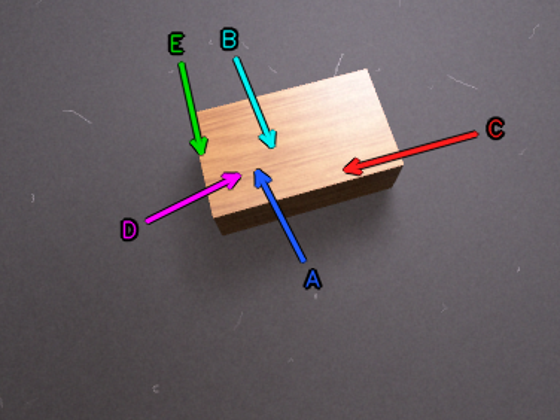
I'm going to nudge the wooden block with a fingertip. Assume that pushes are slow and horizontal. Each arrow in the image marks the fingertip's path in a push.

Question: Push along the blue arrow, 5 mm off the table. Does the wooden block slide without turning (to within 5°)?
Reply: No
